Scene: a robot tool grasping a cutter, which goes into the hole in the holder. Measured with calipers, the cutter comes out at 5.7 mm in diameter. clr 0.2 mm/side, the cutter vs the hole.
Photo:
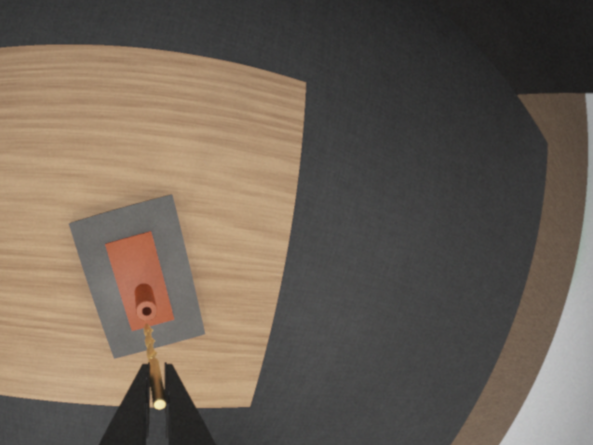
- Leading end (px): (147, 326)
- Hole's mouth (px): (146, 311)
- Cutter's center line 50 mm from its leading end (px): (154, 370)
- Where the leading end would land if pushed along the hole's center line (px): (147, 326)
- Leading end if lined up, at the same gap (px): (146, 312)
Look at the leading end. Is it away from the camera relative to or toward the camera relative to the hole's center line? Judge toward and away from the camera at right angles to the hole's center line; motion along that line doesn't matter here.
Away
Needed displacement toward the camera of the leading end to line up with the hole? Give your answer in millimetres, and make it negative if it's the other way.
10
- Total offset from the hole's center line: 10 mm
